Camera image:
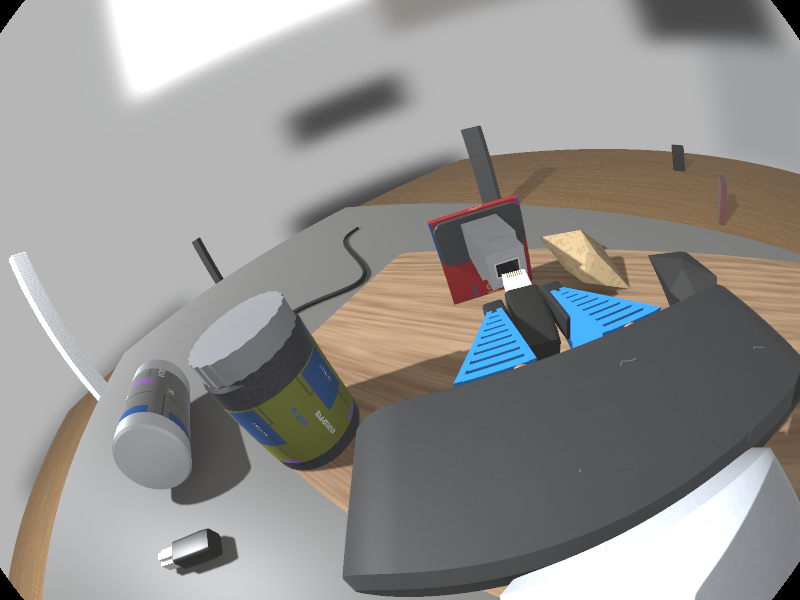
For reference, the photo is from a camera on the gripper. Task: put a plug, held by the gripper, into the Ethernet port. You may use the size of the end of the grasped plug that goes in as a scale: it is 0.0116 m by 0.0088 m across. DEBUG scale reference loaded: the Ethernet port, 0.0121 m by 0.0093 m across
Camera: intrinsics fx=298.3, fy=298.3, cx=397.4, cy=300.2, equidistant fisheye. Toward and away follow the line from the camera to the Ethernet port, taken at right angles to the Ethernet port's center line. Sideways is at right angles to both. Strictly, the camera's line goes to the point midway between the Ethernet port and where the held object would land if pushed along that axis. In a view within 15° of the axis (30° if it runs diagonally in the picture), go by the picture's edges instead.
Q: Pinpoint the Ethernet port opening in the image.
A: [507, 268]

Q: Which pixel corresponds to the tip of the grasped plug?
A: [513, 276]

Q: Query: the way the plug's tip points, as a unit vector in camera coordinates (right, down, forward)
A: [0.05, -0.65, 0.76]

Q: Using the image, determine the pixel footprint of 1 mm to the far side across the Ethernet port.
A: 1.7

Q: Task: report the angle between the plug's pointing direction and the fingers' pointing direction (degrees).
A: 10

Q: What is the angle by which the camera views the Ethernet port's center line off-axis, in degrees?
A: 32

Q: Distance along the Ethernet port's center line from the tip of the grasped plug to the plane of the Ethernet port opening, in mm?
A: 8 mm

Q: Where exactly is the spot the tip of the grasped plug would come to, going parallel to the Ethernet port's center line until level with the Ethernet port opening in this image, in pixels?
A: [508, 269]

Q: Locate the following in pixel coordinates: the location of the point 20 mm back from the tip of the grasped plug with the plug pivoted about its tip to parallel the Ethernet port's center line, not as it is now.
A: [528, 297]

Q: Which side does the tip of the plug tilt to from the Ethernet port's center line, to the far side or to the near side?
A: near side

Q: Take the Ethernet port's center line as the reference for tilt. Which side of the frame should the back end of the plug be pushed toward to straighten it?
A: Right

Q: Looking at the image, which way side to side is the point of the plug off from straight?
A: Right

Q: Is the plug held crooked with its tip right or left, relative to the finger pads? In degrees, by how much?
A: 6 deg right
